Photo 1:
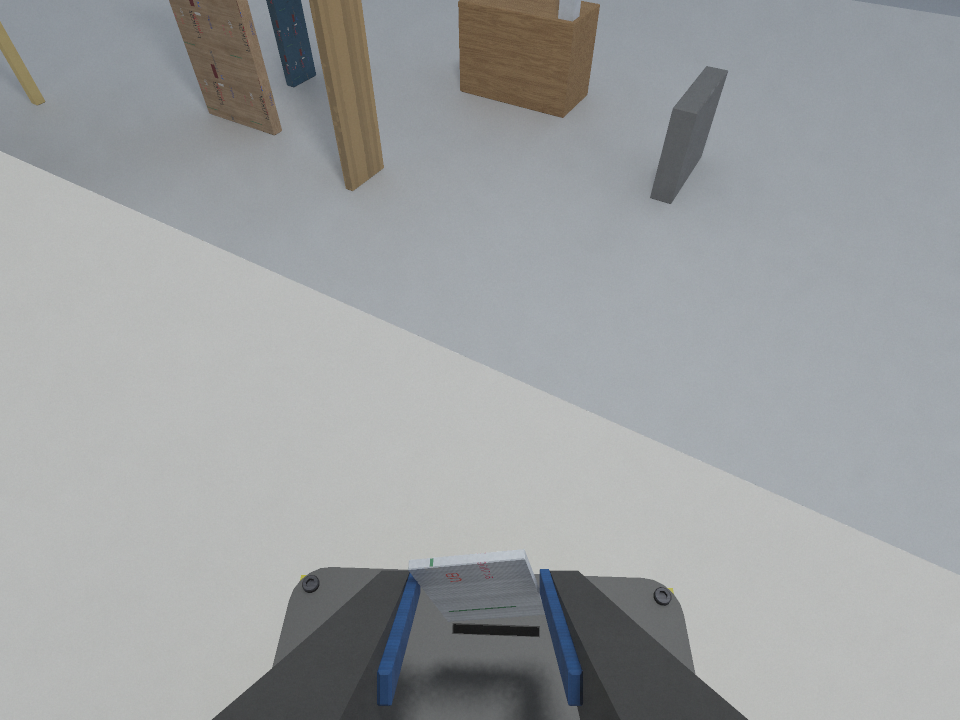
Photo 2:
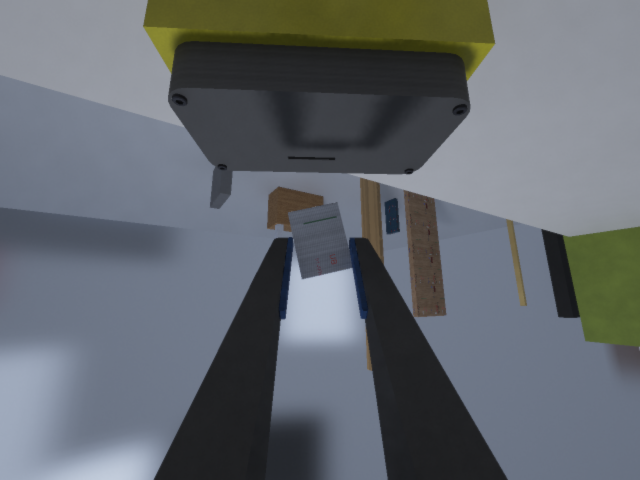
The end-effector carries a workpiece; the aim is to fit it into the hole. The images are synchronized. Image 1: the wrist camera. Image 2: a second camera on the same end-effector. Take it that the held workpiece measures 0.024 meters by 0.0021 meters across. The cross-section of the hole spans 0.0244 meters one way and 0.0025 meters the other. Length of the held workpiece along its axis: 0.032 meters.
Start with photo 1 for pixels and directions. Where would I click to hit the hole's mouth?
[495, 630]
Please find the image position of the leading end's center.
[496, 614]
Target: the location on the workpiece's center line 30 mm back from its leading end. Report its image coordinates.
[467, 563]
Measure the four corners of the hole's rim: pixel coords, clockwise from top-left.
[453, 623], [538, 627], [539, 636], [452, 633]
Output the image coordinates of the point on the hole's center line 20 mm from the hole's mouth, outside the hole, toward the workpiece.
[497, 605]
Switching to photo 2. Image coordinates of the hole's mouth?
[311, 158]
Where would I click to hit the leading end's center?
[312, 207]
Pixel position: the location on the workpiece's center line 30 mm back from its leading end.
[326, 269]
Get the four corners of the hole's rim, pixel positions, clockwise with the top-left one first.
[288, 156], [335, 158], [335, 160], [288, 159]
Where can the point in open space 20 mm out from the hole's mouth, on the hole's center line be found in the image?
[311, 195]
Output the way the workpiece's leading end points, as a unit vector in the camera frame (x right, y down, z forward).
[-0.22, -0.95, 0.20]
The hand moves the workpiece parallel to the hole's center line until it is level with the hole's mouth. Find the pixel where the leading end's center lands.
[312, 154]
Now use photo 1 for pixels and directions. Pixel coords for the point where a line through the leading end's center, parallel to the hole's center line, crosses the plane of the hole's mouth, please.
[494, 647]
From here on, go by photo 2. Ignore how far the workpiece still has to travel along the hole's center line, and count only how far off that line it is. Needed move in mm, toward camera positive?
-4.6 mm
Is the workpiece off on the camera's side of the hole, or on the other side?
the camera's side
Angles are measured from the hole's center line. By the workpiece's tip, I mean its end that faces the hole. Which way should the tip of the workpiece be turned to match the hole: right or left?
Right
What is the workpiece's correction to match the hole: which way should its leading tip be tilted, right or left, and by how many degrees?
Right, 13 degrees
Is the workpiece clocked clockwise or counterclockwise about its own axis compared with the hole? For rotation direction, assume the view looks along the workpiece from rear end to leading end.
Counterclockwise
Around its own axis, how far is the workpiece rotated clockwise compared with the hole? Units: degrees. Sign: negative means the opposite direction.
-2
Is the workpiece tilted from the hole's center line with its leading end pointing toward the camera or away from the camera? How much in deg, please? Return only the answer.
Toward, 1°
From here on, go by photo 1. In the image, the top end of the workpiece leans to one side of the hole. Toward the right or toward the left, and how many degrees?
Toward the left, 13°
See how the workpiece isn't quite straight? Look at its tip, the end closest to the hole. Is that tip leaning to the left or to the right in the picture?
Right
